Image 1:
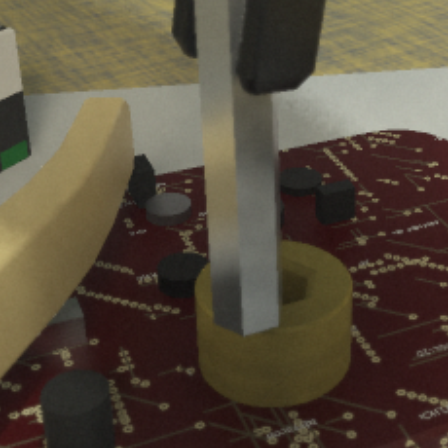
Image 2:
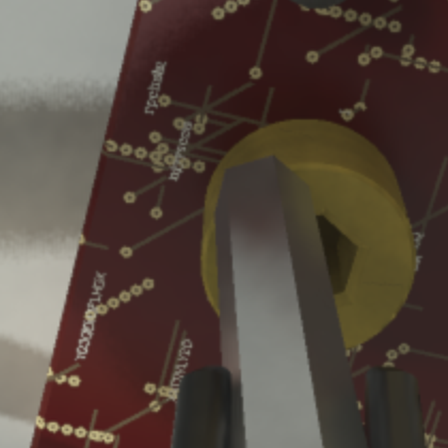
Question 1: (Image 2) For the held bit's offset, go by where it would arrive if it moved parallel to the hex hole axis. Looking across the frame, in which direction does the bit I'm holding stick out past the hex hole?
To the left.
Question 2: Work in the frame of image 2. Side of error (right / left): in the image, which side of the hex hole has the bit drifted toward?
Left
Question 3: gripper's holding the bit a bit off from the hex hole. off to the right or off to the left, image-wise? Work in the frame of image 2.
to the left
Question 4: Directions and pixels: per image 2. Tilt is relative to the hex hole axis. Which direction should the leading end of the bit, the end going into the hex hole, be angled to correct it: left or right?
right
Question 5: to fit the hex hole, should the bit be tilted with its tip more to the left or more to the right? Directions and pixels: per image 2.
right
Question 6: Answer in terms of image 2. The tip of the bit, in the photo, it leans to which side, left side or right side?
left
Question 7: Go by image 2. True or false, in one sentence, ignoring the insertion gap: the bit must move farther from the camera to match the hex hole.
True, it must move farther from the camera.
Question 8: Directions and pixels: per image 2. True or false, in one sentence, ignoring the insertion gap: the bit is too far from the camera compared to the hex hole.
False, it is not too far from the camera.
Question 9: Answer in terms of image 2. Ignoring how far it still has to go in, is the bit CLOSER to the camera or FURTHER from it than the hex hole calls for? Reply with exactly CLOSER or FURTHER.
CLOSER
